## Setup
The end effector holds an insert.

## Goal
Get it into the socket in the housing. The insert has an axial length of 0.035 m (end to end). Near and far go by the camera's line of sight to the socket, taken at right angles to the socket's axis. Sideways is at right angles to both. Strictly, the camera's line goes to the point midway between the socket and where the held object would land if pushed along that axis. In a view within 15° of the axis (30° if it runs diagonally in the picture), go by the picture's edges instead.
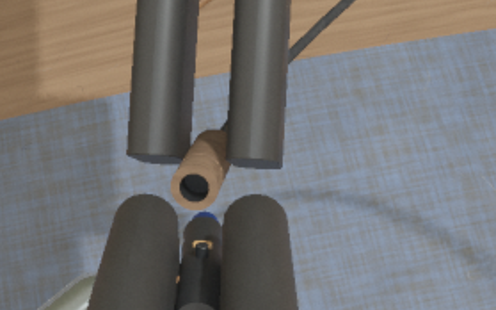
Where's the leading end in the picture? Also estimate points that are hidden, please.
x=204, y=223
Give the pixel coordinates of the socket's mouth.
x=194, y=187
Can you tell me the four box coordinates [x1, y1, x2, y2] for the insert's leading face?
[192, 211, 217, 235]
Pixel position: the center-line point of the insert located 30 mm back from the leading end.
x=198, y=305
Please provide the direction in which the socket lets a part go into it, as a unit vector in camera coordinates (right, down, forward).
[0.14, -0.46, 0.88]
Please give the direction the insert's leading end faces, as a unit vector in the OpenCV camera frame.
[0.00, -0.48, 0.88]
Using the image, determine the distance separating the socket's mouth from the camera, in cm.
17.1 cm
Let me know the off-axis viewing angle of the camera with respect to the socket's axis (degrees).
22.3 degrees
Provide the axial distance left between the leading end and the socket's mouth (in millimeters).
9.7 mm
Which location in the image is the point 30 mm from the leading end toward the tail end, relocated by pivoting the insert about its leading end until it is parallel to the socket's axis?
x=170, y=301
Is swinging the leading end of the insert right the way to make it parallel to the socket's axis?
yes
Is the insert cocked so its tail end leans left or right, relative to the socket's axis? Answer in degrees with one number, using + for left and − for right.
-7.4
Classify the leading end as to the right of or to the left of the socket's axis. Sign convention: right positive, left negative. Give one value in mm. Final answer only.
4.4
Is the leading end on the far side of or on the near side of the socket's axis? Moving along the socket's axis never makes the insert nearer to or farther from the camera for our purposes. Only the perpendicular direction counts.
far side
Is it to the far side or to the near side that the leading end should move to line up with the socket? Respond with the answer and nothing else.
near side
